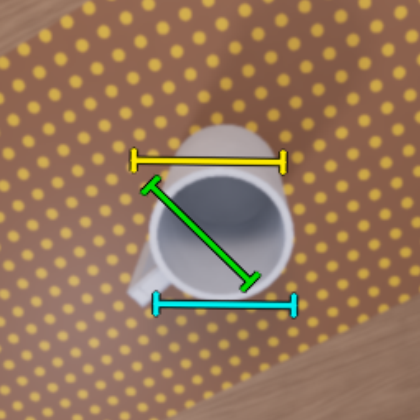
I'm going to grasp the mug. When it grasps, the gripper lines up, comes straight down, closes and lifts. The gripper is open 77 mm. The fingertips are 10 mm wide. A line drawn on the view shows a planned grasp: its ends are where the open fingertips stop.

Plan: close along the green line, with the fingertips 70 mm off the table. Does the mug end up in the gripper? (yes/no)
yes
